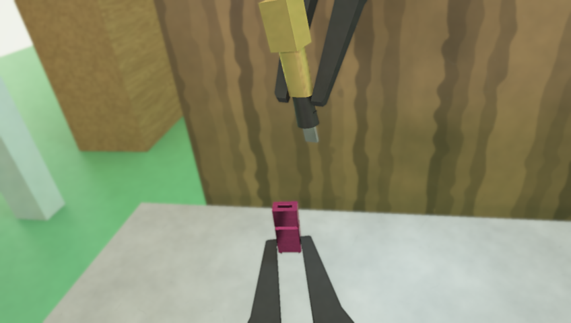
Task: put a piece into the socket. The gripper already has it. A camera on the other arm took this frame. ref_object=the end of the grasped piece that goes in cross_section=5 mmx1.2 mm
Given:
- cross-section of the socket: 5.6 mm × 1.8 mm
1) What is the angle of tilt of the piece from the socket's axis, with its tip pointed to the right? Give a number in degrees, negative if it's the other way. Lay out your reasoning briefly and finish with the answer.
Tip at [312, 141]
30 mm back along its center line: [294, 60]
If it were straight, that would be at [306, 58]
The difference has a component of 11.9 px to the left
At about 3.13 px/mm, that's 11.9 / 3.13 = 3.8 mm
Its back end leans asin(3.8 / 30) = 7° that way, so its tip points to the right
Answer: 7
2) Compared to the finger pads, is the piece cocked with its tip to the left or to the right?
Right
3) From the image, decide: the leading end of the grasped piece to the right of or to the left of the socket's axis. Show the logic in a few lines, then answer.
Tip at [312, 141], socket at [284, 206]
Gap along the axis ≈ 27.7 mm
Pushed straight in, it lands at [316, 202]
Its miss has a component of 32.3 px to the right
Scale that way ≈ 2.51 px/mm
Offset = 32.3 / 2.51 = 12.9 mm
Answer: Right
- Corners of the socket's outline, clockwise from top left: [278, 205], [291, 204], [291, 207], [277, 207]
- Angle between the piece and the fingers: 53°
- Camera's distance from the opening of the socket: 15.0 cm
